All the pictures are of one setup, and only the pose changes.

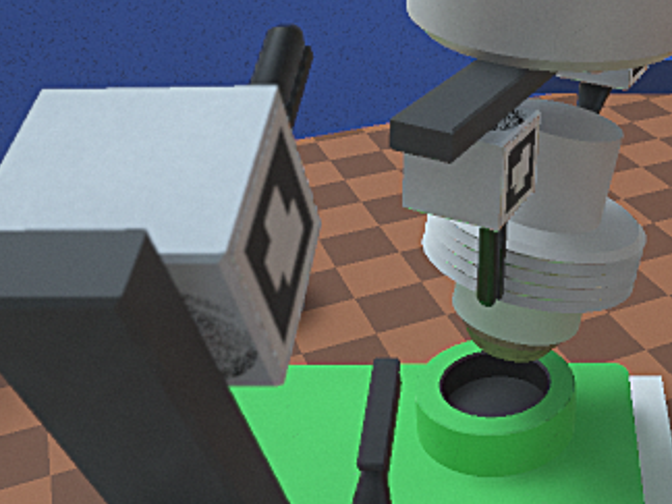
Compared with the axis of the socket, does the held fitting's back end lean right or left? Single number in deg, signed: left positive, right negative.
-14
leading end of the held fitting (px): [509, 339]
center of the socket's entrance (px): [495, 381]
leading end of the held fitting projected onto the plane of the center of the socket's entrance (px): [510, 382]

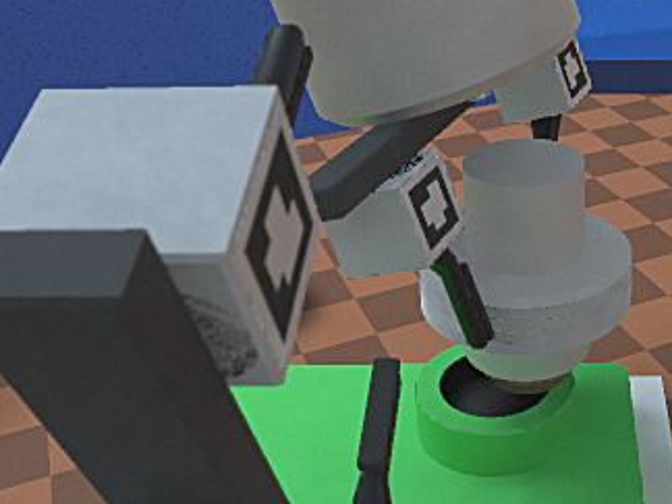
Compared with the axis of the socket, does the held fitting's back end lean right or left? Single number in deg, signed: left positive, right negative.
0
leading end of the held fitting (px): [527, 370]
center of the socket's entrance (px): [495, 381]
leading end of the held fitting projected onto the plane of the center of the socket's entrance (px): [527, 370]

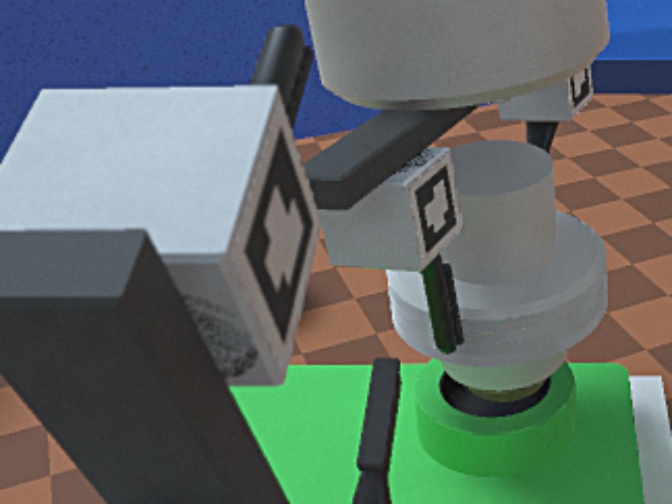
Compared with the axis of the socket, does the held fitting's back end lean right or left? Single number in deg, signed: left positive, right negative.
2
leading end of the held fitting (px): [506, 376]
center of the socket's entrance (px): [495, 381]
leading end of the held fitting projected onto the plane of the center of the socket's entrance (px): [506, 384]
